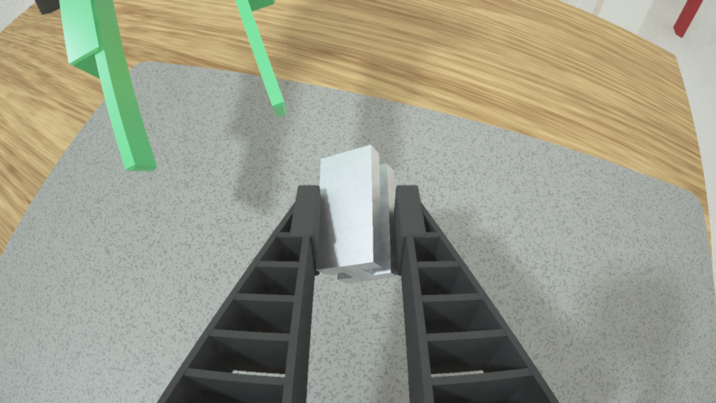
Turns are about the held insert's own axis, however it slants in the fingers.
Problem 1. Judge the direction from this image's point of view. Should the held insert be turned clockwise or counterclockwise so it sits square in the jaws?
clockwise
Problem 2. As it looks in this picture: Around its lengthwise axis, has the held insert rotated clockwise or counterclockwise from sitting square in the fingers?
counterclockwise
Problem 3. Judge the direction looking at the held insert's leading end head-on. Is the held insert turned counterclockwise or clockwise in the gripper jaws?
clockwise
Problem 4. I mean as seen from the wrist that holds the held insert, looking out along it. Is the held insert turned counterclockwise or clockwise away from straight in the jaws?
counterclockwise
